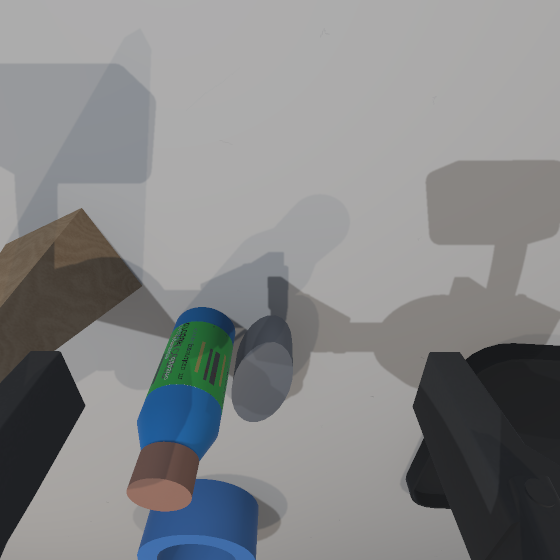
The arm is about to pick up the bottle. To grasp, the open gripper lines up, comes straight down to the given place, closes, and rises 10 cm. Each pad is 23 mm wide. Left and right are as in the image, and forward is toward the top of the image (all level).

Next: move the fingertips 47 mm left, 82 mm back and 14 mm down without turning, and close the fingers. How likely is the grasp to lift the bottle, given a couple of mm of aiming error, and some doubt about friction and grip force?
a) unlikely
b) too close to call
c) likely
c

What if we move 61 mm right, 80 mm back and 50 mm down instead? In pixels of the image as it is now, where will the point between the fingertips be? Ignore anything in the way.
[379, 413]

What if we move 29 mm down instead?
[253, 316]

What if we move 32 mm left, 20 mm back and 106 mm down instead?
[208, 260]

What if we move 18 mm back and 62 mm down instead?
[260, 303]

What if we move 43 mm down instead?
[256, 293]

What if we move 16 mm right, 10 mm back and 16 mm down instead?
[300, 365]

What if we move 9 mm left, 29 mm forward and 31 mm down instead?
[220, 239]
